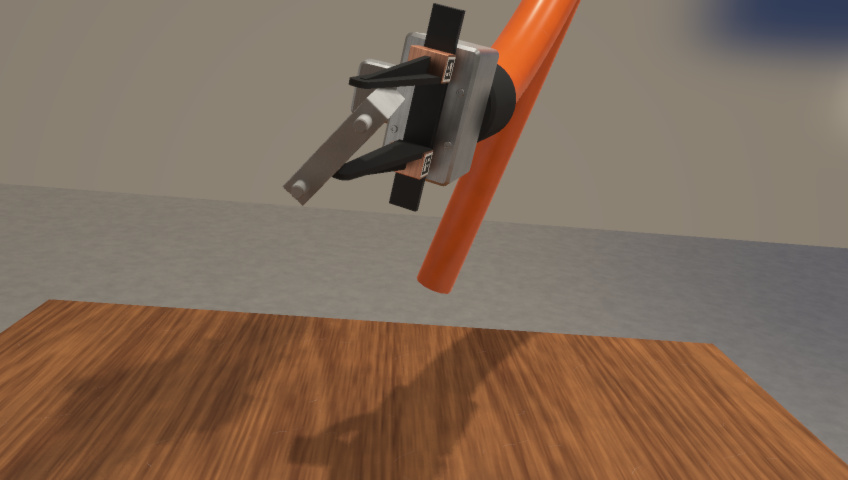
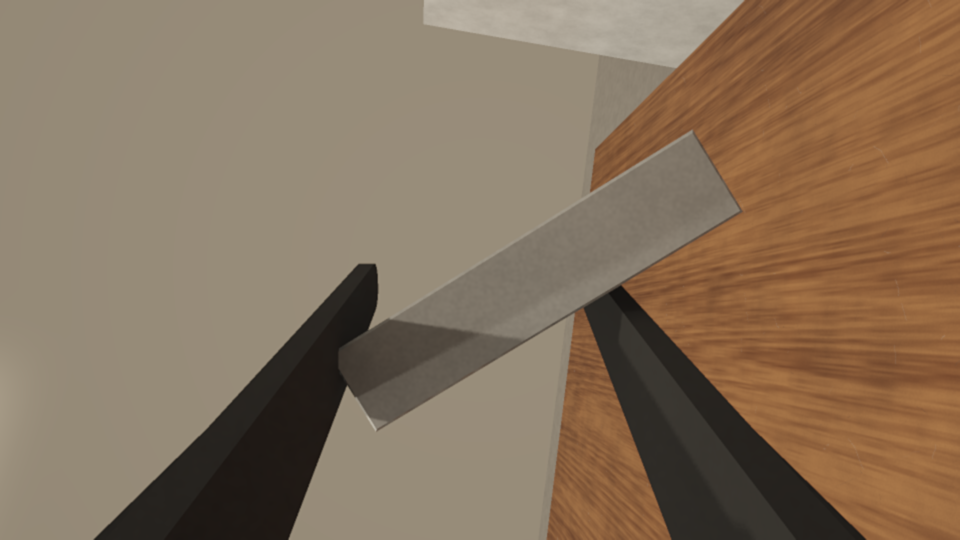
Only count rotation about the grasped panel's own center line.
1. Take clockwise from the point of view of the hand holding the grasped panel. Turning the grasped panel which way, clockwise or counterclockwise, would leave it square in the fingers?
Clockwise

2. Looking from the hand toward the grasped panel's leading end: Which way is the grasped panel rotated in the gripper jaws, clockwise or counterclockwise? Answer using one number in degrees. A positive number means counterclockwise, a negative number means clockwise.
31.9
